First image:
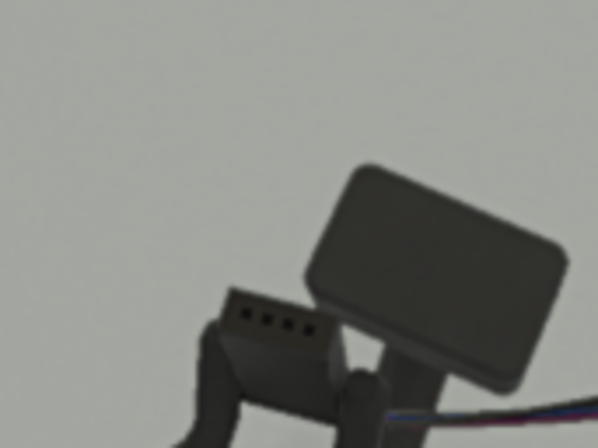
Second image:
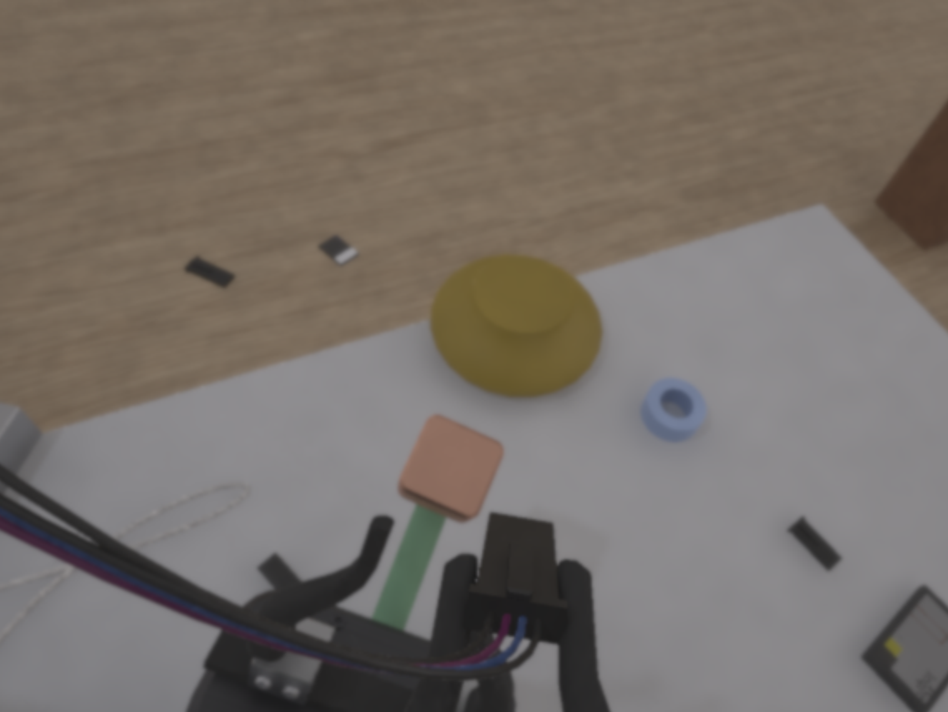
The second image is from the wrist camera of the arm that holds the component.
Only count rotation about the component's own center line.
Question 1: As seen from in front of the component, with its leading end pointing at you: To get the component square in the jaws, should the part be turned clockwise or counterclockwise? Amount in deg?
7° clockwise
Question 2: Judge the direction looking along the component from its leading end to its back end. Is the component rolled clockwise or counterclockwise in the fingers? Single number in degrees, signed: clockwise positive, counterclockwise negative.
-7
